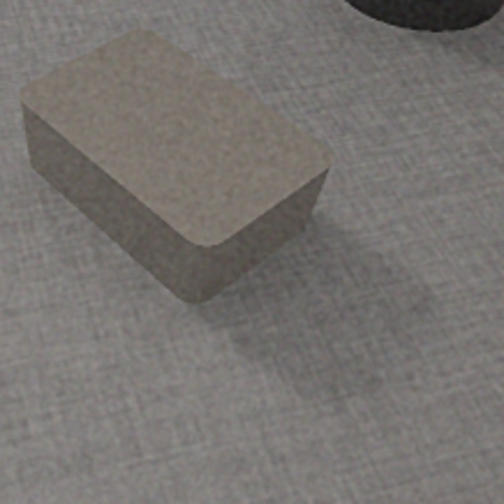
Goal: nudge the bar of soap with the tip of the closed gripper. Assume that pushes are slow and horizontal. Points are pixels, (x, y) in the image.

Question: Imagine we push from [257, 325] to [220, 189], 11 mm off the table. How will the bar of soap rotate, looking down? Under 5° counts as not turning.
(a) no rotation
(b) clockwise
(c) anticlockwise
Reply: c

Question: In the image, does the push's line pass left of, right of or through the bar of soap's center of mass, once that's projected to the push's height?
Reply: Right of it

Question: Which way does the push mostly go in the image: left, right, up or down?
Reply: up
